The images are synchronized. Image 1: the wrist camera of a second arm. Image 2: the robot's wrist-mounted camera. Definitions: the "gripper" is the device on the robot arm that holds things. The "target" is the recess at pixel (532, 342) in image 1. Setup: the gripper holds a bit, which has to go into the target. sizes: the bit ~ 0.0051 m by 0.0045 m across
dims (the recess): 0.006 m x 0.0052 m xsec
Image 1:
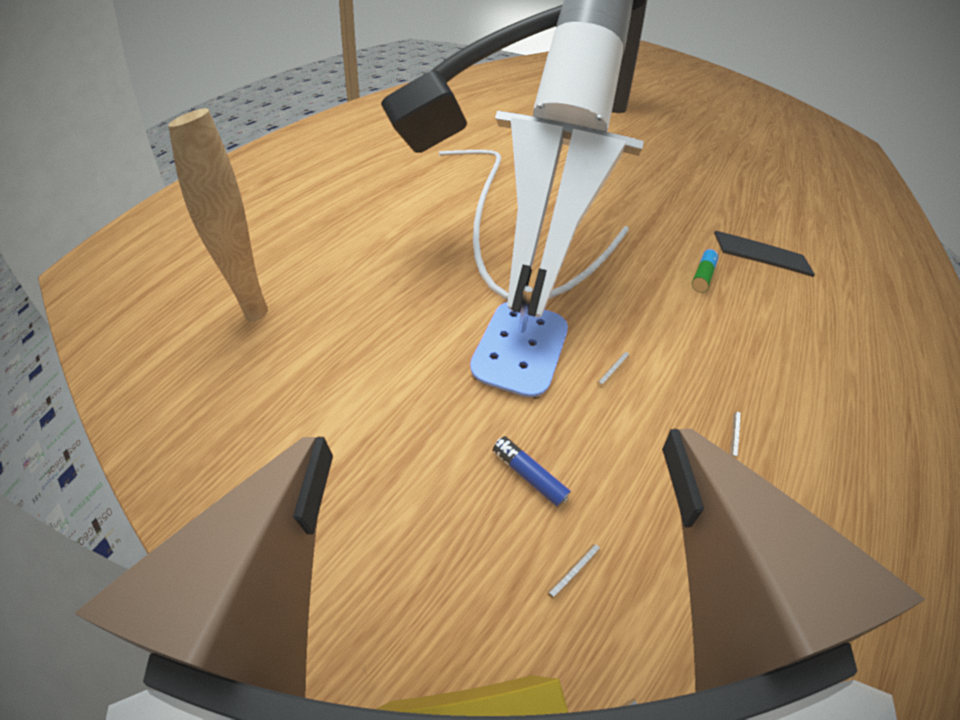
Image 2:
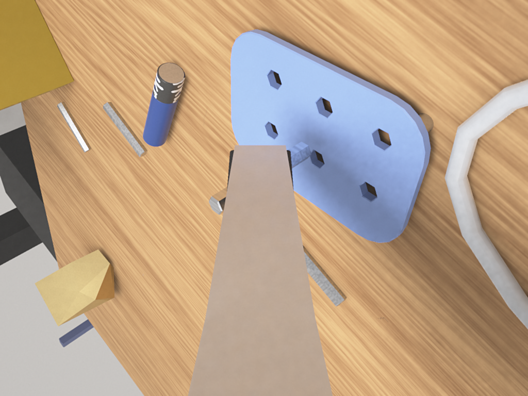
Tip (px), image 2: (305,149)
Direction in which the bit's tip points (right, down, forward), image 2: [0.72, -0.46, 0.52]
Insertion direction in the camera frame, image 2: [0.72, -0.46, 0.52]
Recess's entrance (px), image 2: (316,159)
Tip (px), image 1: (521,330)
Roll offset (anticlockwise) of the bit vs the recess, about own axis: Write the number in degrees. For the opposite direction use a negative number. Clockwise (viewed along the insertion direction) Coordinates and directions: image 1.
+2.7
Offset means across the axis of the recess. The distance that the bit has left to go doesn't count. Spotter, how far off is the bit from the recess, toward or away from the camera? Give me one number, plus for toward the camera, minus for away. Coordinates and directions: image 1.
-2.0 mm
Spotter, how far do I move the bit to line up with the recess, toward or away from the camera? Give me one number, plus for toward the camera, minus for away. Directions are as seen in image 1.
+2.0 mm
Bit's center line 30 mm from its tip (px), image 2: (223,200)
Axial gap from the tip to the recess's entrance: 6.9 mm
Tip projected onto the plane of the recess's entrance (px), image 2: (321,139)
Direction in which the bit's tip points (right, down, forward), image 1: [-0.04, 0.63, 0.77]
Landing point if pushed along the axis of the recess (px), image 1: (520,337)
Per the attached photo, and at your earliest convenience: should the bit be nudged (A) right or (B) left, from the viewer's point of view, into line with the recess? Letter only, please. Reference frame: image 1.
A
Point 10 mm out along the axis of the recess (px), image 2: (293,174)
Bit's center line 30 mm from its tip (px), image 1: (527,292)
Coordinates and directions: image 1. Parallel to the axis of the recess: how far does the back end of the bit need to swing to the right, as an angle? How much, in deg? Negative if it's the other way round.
0.0
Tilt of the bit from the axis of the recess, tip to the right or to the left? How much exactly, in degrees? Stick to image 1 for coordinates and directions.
0.0 deg
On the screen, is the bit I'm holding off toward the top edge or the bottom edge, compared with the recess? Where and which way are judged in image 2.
top
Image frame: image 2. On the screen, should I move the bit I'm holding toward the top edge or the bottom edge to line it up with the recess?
bottom
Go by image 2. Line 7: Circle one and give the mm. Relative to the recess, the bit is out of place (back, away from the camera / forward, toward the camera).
Forward, toward the camera, 6.7 mm
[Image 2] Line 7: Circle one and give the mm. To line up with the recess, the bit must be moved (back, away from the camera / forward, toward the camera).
Back, away from the camera, 6.7 mm
